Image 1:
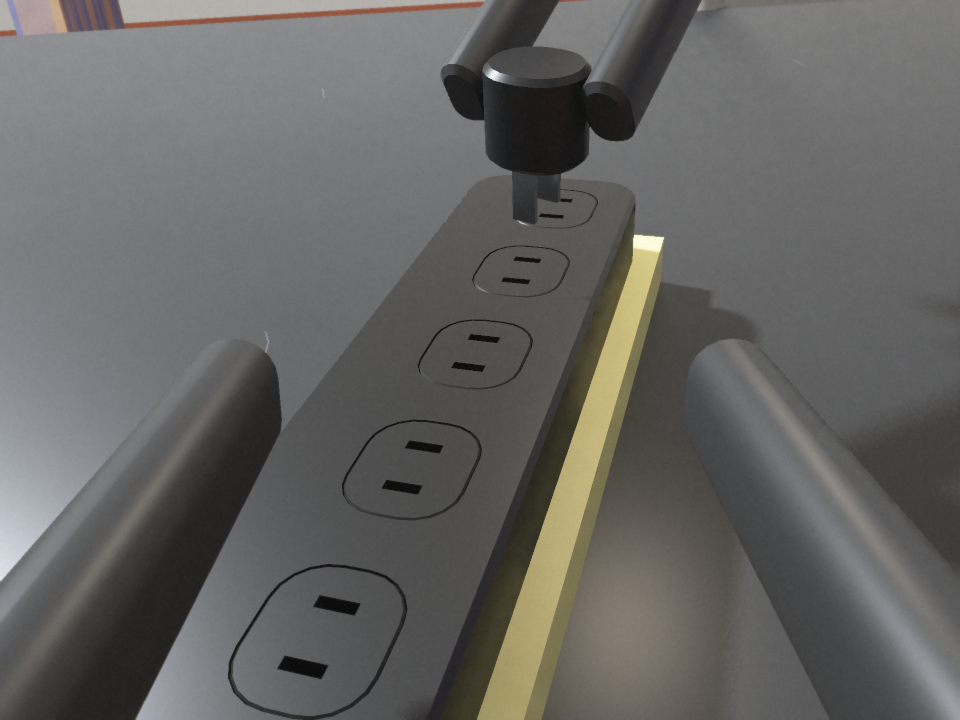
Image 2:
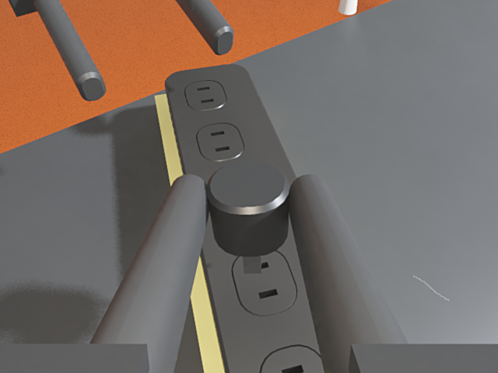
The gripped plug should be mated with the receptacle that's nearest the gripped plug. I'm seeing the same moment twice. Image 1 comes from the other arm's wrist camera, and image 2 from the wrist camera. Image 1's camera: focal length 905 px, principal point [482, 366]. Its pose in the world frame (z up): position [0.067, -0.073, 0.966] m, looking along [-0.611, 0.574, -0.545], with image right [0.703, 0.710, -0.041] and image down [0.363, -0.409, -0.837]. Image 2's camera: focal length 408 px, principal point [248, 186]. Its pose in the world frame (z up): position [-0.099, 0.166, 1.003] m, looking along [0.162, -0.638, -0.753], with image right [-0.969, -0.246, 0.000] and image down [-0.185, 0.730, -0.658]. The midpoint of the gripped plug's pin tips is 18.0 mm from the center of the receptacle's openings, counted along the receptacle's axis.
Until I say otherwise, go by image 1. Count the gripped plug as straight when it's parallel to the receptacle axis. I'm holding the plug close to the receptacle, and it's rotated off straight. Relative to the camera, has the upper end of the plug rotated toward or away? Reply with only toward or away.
toward
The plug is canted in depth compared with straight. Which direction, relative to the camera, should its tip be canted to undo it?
Toward the camera
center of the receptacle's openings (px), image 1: [521, 270]
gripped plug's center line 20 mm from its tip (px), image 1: [536, 138]
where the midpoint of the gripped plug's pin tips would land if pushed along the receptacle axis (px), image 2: [252, 281]
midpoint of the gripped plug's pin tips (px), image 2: [252, 257]
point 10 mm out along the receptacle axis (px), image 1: [521, 236]
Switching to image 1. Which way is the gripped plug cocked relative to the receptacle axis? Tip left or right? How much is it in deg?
0.4° left
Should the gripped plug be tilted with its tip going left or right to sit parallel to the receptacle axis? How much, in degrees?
0.4° right
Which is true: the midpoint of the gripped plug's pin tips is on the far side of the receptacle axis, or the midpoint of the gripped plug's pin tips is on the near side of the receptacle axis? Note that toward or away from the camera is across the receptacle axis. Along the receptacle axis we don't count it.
near side
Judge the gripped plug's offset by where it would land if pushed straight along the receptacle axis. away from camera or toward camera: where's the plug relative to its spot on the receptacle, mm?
toward camera, 1.7 mm
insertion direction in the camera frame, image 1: [0.04, 0.84, 0.54]
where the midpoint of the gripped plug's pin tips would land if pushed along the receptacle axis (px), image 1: [537, 272]
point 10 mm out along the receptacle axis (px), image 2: [264, 267]
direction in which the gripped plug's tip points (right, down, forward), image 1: [0.04, 0.78, 0.62]
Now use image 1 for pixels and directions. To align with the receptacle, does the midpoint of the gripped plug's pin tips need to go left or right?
left
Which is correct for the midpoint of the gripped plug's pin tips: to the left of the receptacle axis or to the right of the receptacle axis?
right
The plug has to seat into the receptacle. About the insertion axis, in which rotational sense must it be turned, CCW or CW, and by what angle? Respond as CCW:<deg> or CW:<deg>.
CCW:14.6
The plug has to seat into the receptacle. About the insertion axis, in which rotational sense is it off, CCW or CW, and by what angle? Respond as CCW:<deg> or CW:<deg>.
CW:14.6
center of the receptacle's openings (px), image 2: [263, 279]
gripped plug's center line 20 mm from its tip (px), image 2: [250, 223]
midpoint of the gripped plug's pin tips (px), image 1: [537, 210]
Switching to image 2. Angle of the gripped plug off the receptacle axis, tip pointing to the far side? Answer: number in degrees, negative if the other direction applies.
-4.3
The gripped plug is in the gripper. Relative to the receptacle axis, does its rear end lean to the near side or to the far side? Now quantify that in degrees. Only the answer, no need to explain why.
4.3° to the far side
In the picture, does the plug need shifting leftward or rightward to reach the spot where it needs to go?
It needs shifting rightward.
